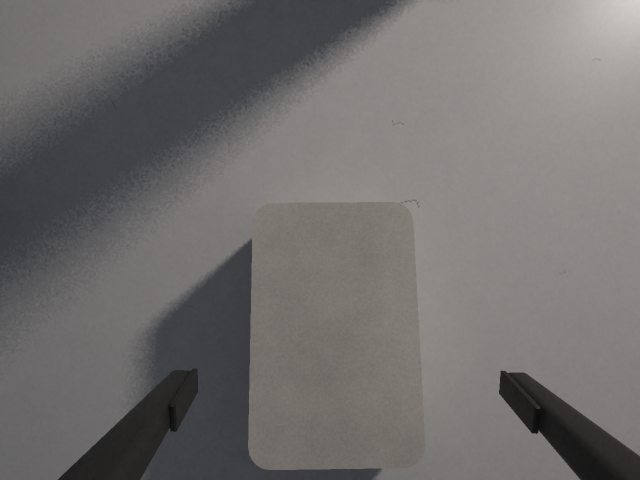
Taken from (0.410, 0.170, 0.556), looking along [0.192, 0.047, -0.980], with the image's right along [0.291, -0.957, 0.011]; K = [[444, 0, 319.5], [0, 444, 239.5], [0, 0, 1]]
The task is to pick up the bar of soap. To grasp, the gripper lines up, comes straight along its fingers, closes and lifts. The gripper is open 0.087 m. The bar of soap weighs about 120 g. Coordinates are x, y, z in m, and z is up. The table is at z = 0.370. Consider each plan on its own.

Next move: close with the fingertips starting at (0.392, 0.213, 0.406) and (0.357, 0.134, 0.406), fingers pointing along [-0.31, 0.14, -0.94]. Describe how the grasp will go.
The fingers miss it, and close on air.

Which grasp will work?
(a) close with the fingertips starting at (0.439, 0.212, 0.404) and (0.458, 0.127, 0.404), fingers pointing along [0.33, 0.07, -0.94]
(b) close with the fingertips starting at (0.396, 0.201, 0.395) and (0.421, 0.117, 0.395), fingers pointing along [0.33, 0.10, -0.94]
(b)

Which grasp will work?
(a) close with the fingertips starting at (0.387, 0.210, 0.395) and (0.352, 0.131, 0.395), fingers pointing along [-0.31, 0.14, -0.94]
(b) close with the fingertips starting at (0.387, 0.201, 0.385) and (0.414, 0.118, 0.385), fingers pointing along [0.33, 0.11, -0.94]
(b)

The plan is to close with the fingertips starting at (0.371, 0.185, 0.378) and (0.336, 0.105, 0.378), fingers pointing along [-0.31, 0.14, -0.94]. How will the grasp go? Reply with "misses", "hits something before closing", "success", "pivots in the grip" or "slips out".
hits something before closing

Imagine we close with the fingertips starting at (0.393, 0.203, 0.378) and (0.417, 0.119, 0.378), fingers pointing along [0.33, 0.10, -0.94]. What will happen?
It's held firmly, and lifts cleanly.

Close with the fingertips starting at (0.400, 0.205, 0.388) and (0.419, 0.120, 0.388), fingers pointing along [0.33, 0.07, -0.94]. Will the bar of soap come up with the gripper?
Yes.

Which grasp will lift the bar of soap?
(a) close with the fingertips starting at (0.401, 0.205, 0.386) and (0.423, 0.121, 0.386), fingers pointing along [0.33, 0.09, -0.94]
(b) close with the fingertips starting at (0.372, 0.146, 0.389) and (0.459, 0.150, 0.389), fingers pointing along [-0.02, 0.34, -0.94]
(a)

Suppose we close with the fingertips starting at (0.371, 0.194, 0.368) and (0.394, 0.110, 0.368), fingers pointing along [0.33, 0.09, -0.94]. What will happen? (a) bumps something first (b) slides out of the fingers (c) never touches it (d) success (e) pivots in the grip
a
